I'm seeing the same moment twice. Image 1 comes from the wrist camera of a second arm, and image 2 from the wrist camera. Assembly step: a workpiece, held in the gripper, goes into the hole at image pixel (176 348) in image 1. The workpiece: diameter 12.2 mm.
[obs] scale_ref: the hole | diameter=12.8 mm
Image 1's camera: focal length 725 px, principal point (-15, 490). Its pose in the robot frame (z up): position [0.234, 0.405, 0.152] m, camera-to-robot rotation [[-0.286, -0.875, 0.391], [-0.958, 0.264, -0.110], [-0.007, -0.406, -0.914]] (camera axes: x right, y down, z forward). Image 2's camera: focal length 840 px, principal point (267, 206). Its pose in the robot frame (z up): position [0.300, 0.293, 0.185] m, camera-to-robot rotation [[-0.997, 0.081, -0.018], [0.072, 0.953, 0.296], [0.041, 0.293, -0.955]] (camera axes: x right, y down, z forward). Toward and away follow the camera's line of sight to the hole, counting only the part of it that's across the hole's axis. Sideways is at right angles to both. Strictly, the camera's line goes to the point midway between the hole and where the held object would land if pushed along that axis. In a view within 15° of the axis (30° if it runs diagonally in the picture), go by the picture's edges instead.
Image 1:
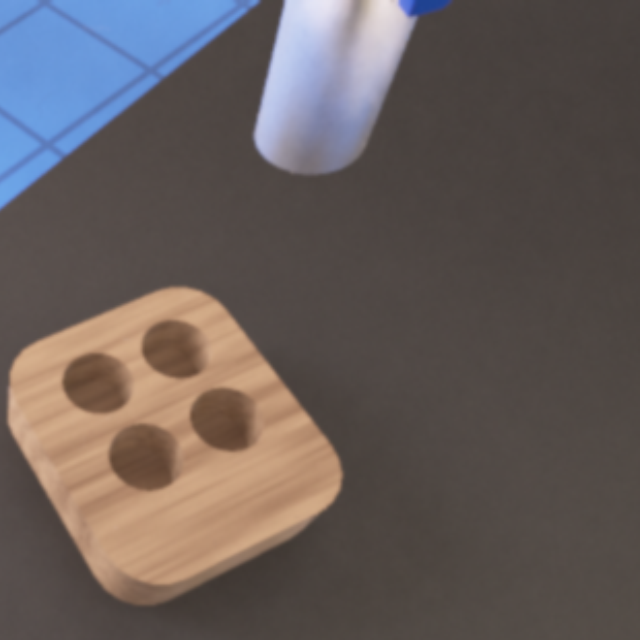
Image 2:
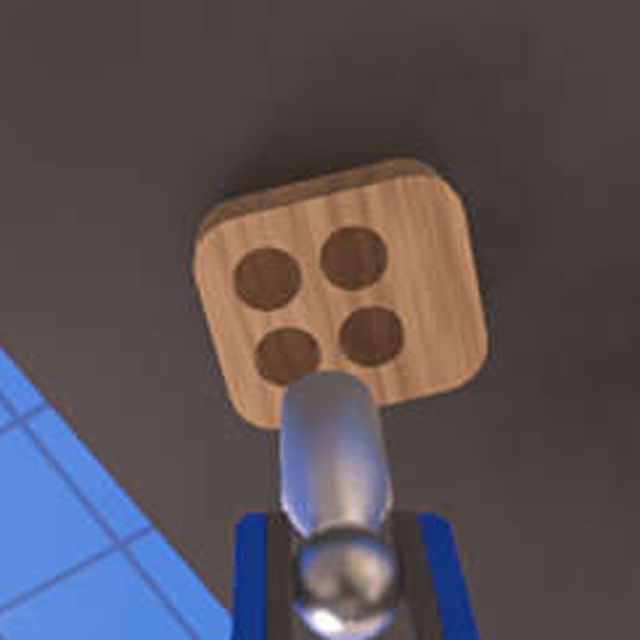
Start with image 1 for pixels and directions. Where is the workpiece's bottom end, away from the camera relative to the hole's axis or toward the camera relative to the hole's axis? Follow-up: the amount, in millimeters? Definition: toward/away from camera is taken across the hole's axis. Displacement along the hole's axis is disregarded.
Toward, 3.1 mm
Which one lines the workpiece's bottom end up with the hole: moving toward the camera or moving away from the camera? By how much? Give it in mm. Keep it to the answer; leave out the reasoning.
Away, 3.1 mm
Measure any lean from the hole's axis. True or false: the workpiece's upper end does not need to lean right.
false
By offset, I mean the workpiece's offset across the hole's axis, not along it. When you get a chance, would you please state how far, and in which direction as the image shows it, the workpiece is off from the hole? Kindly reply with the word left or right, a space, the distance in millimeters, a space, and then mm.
right 5.3 mm
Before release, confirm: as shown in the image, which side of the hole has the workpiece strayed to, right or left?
Right
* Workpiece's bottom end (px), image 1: (308, 139)
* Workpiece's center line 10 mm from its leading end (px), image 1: (334, 57)
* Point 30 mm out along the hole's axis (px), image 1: (225, 226)
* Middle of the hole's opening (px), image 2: (267, 279)
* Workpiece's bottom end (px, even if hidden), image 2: (328, 407)
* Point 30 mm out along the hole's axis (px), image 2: (275, 355)
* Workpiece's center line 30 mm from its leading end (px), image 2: (348, 607)
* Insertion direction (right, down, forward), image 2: [-0.04, -0.29, 0.96]
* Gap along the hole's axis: 49.0 mm
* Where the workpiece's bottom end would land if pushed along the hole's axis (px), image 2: (298, 267)
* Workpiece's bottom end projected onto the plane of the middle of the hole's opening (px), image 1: (198, 372)
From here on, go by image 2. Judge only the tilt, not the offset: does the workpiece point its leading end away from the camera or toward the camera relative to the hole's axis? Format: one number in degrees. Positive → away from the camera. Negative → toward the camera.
-6
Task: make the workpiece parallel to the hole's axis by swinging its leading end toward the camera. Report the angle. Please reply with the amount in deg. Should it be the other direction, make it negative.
-6
